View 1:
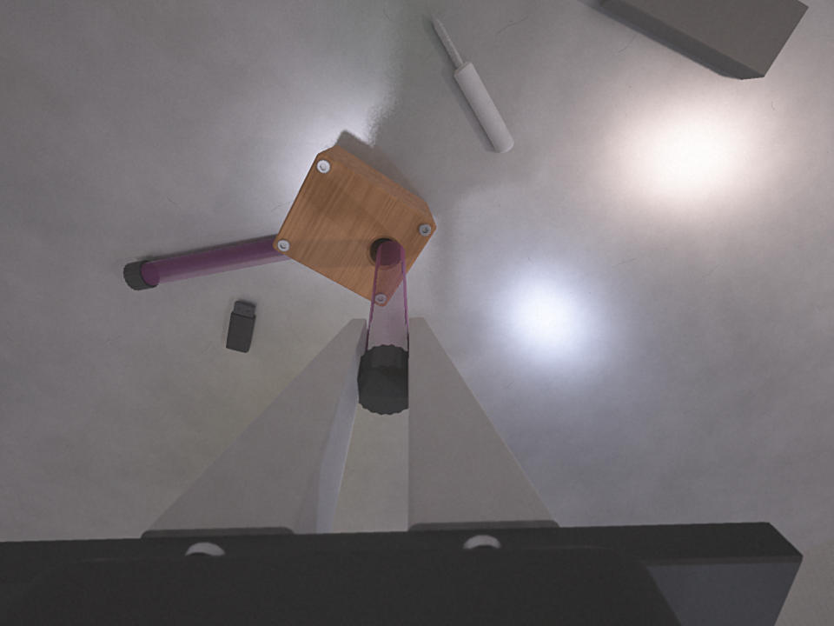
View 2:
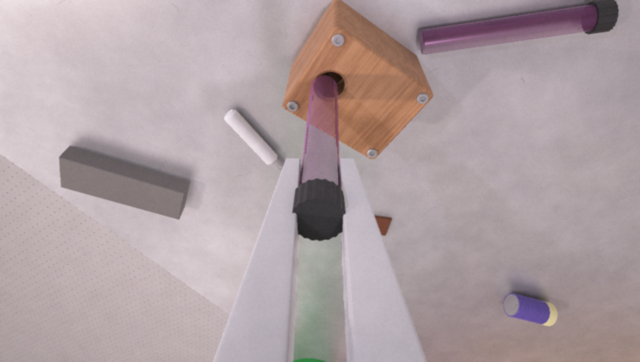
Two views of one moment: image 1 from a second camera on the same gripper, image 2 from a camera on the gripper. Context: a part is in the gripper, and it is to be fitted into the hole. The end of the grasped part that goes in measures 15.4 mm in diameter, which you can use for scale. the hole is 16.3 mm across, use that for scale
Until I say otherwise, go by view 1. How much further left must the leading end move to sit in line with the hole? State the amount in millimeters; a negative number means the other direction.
3.8
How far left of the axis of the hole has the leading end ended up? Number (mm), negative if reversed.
-3.8
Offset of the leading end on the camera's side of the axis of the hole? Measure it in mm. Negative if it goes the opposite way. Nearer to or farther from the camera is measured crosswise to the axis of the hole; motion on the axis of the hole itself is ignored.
0.5
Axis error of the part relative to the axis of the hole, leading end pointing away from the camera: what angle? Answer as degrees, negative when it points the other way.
-3
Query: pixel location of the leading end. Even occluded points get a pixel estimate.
(391, 253)
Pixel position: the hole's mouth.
(384, 252)
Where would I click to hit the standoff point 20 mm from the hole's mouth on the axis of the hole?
(383, 264)
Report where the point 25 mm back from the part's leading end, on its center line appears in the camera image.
(390, 271)
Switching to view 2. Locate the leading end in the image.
(324, 87)
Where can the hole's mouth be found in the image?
(330, 86)
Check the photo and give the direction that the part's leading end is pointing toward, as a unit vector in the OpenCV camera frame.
[0.03, -0.59, 0.81]
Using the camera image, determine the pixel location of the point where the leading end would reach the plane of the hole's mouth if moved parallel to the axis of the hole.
(324, 86)
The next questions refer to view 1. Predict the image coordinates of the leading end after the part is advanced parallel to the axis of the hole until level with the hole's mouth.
(391, 252)
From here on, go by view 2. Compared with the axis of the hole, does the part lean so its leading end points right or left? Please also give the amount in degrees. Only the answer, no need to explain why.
0 degrees
